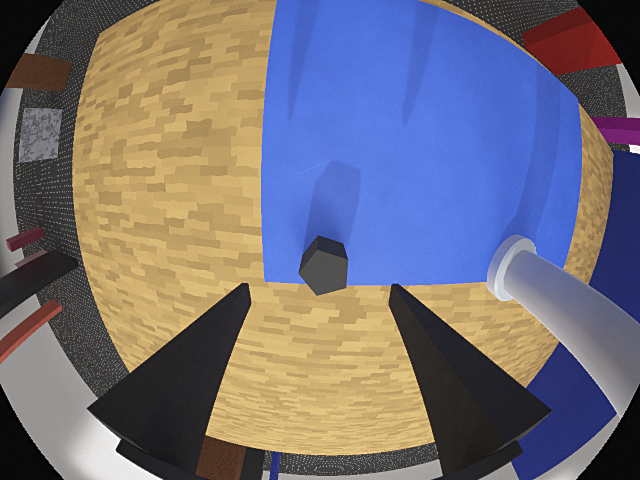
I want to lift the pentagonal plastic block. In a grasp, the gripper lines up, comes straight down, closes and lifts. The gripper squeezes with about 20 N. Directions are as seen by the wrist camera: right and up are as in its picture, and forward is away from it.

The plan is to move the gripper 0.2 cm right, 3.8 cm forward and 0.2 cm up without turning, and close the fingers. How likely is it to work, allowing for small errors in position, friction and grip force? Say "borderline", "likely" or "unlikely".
borderline
